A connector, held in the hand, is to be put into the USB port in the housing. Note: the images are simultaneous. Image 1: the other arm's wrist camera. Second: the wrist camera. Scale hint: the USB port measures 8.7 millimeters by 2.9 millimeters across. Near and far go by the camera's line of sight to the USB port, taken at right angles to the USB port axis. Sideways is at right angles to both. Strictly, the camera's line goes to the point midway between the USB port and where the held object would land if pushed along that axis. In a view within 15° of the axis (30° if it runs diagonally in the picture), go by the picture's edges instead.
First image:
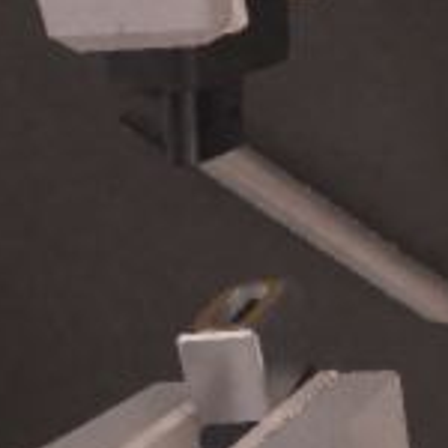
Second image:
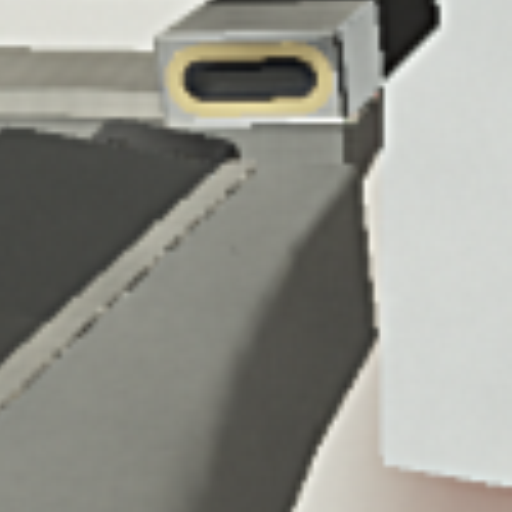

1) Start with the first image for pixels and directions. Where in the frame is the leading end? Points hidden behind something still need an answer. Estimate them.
[208, 154]
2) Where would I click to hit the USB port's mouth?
[239, 305]
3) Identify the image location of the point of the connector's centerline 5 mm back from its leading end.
[204, 94]
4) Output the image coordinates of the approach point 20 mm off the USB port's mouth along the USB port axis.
[191, 74]
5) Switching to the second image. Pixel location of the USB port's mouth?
[249, 79]
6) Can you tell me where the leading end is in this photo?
[171, 145]
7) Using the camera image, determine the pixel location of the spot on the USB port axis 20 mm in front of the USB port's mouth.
[124, 183]
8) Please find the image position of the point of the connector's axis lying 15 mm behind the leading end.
[66, 273]
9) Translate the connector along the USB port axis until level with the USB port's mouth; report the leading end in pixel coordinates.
[250, 79]
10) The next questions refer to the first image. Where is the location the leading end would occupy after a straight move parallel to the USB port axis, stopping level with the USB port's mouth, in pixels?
[239, 304]
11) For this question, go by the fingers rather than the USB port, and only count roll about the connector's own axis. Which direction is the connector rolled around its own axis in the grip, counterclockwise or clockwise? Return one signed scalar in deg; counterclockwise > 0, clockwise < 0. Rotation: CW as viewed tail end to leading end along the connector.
-14
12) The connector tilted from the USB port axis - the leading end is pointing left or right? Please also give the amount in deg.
7° left
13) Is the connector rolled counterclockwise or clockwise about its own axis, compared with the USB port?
clockwise
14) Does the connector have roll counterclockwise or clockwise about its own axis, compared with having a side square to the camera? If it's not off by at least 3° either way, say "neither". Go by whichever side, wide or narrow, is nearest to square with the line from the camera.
clockwise
